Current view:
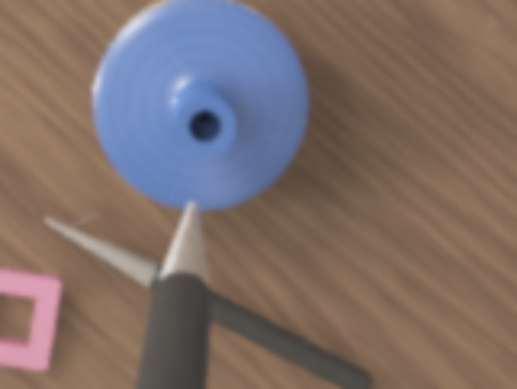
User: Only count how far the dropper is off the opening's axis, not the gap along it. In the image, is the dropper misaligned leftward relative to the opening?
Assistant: Yes

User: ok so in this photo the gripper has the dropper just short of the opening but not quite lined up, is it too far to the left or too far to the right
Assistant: too far to the left

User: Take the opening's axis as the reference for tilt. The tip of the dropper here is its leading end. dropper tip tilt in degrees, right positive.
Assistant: 3

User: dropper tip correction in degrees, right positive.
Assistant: -3

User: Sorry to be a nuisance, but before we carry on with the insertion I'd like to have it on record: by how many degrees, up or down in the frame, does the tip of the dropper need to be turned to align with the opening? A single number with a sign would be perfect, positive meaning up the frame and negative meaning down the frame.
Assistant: -8°
